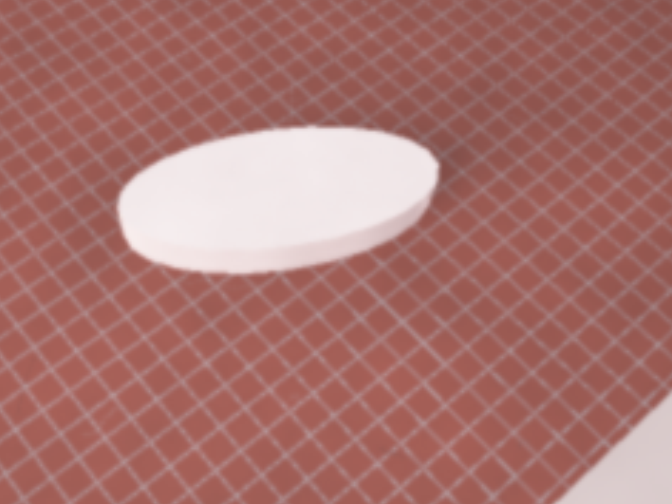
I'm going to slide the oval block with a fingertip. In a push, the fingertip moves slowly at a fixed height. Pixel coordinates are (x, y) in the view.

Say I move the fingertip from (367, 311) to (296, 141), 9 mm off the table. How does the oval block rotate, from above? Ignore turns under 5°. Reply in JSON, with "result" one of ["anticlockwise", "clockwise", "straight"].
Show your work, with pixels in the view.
In the view, it goes mostly up.
The center of mass is at (279, 199).
The push's line passes right of the center of mass.
Pushing up, right of the center of mass, turns it counterclockwise.
Answer: {"result": "anticlockwise"}
